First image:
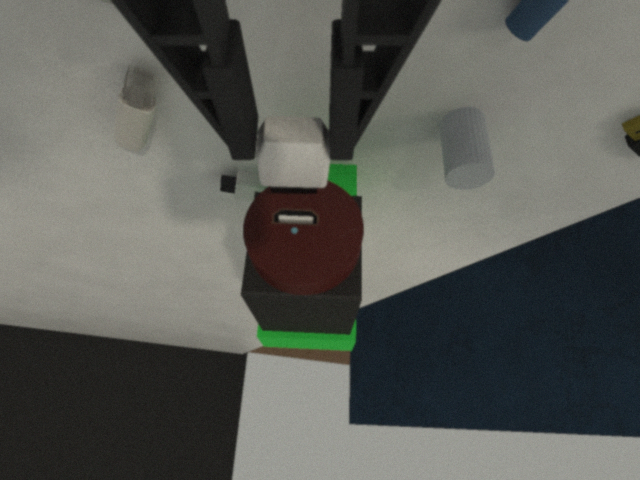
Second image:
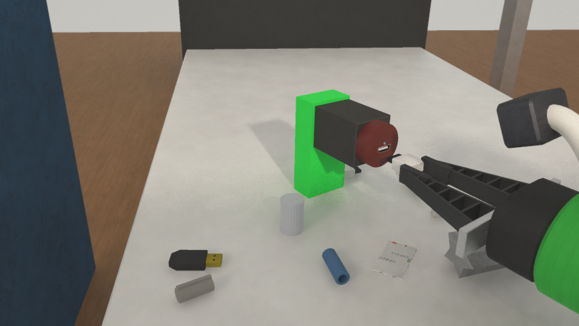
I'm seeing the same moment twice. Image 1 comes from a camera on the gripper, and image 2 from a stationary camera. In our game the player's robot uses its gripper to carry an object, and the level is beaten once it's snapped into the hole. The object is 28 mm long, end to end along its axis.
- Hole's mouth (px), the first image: [295, 216]
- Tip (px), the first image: [294, 187]
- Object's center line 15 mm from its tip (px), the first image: [293, 160]
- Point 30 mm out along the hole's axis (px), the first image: [289, 161]
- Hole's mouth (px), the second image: [383, 148]
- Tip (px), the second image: [392, 157]
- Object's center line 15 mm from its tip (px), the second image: [405, 163]
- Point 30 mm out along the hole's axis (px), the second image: [410, 161]
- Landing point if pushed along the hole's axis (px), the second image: [383, 153]
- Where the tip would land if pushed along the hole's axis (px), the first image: [296, 204]
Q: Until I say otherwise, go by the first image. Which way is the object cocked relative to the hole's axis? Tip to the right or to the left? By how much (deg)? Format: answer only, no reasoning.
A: 3° left
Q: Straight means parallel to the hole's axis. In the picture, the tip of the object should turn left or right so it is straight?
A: right
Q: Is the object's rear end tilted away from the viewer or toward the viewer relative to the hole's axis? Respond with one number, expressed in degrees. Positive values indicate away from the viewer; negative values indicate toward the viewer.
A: -4
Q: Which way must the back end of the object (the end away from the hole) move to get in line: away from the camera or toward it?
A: Away from the camera
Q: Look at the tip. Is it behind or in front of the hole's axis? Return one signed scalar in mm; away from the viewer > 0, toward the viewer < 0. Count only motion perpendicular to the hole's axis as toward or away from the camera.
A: +4.6
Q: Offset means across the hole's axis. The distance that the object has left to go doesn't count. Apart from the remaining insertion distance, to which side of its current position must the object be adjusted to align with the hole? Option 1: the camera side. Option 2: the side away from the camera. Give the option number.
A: 1
